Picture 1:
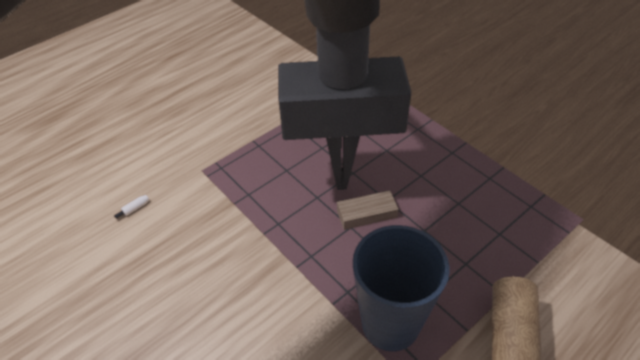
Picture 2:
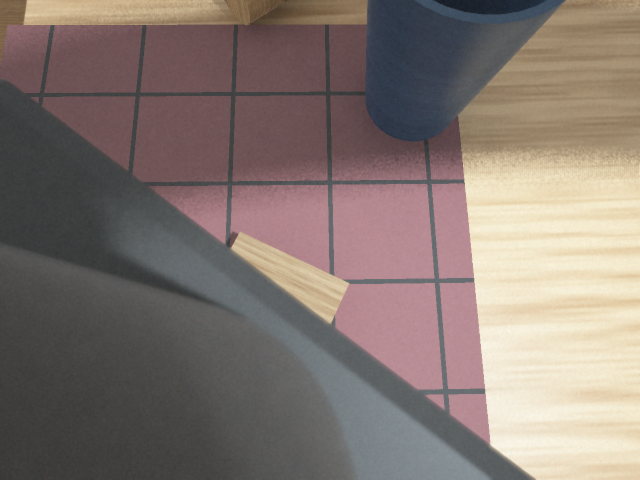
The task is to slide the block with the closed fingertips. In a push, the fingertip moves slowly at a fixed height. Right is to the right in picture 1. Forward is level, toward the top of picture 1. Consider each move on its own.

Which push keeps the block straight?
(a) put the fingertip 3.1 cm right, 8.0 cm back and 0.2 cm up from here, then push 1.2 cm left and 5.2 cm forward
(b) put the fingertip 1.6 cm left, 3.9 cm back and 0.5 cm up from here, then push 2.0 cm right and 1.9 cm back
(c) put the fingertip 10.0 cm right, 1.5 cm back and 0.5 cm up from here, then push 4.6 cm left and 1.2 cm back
(c)

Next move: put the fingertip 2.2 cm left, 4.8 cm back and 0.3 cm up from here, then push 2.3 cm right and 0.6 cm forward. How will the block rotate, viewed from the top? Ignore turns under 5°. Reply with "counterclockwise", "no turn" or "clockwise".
no turn

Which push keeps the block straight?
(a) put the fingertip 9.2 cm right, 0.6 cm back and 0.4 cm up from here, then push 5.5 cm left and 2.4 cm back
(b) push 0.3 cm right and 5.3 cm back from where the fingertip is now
(a)

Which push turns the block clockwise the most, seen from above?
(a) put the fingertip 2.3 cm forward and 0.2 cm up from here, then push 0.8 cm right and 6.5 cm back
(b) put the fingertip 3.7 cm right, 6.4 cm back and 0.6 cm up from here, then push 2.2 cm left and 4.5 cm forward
(b)

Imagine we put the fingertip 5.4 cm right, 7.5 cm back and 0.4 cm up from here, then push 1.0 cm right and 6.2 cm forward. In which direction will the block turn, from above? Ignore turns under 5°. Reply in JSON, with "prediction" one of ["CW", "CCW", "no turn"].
{"prediction": "CCW"}

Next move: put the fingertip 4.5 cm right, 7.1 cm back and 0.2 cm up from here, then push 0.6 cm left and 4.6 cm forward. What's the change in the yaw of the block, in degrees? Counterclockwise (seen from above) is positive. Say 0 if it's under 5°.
40
